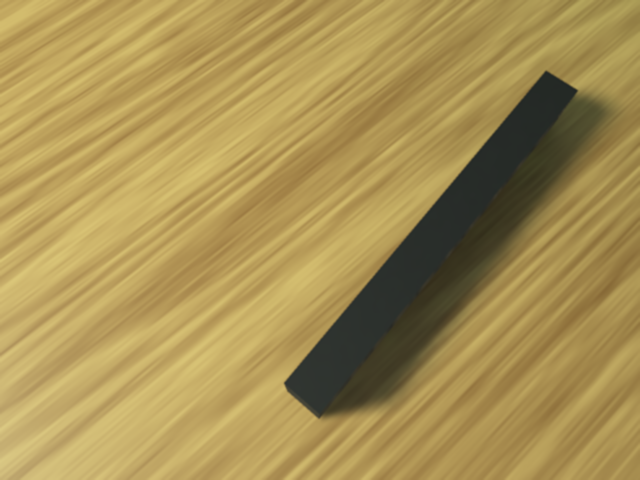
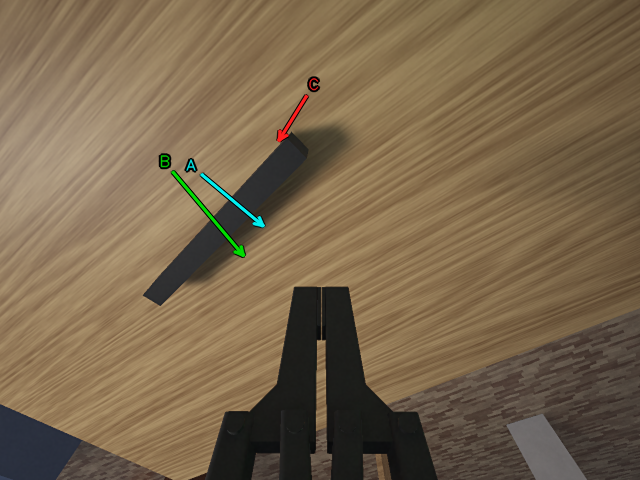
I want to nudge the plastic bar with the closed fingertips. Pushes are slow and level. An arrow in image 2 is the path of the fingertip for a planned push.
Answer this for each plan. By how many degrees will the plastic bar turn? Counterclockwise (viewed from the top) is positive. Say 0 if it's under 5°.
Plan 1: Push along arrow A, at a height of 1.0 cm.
-27
